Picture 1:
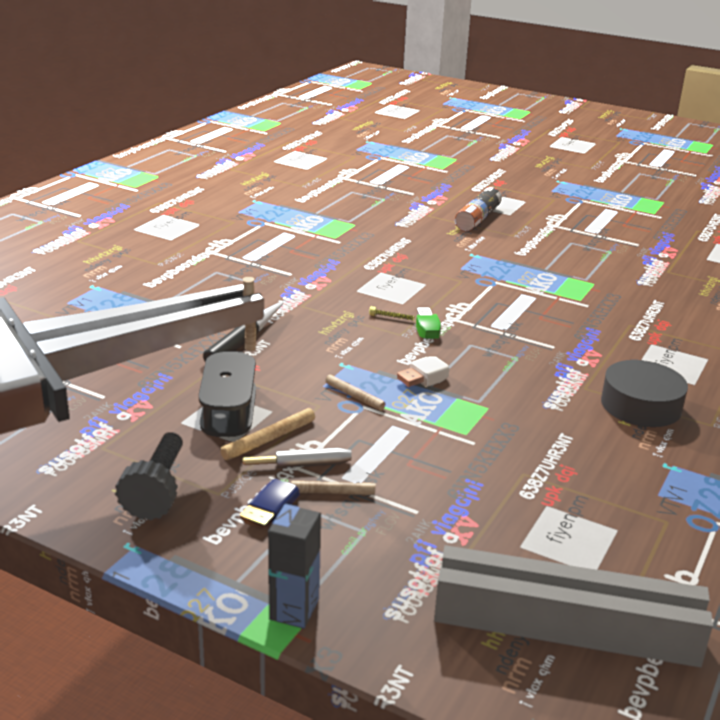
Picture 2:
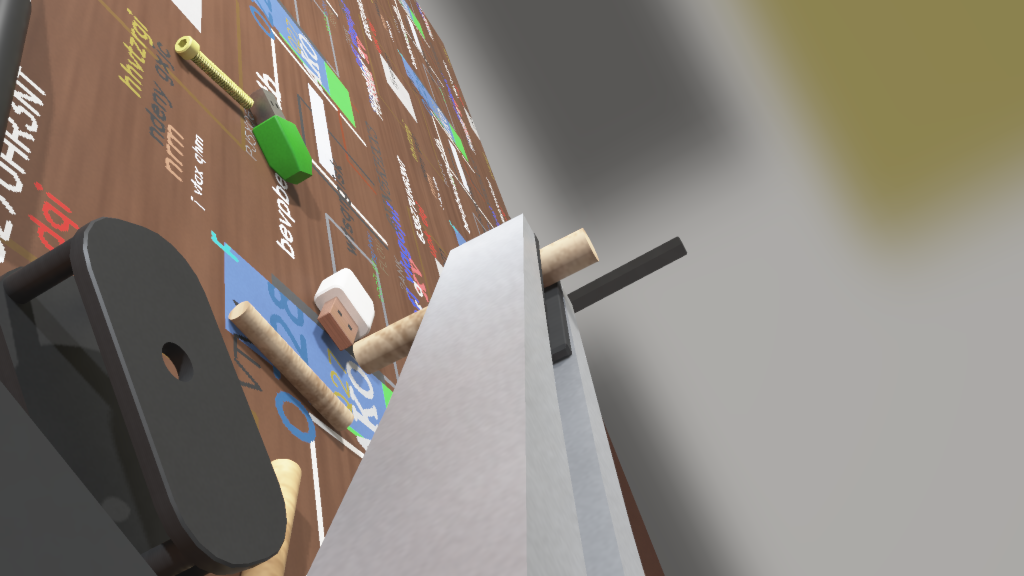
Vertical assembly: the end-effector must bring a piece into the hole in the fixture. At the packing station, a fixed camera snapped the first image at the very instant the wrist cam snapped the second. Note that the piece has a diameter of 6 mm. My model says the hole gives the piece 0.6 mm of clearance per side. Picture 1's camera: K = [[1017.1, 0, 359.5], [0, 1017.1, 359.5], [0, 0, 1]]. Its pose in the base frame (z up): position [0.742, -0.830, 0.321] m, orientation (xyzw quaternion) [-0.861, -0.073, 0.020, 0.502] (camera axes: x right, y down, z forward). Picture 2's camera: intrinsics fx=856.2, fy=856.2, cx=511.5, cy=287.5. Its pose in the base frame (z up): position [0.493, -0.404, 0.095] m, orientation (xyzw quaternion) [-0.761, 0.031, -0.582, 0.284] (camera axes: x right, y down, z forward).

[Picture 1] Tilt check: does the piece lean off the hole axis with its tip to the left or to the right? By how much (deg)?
Right, 1 degree
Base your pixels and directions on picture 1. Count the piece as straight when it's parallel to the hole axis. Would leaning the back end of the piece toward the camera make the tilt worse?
Yes
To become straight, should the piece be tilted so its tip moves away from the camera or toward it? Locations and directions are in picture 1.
It should be tilted so its tip moves toward the camera.
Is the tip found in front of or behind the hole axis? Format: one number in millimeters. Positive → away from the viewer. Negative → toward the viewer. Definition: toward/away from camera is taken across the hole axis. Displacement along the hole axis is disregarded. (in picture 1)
-11
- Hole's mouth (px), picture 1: [225, 374]
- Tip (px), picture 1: [251, 348]
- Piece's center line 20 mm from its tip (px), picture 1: [249, 317]
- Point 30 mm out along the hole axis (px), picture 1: [224, 328]
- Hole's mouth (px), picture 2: [177, 361]
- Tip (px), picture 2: [362, 358]
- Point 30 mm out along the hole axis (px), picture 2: [334, 273]
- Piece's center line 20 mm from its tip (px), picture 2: [464, 307]
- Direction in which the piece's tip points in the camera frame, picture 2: [-0.88, 0.44, 0.18]
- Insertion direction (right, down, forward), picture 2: [-0.87, 0.47, 0.16]
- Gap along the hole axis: 23 mm
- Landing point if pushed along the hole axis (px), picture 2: [252, 417]
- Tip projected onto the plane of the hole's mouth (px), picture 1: [251, 383]
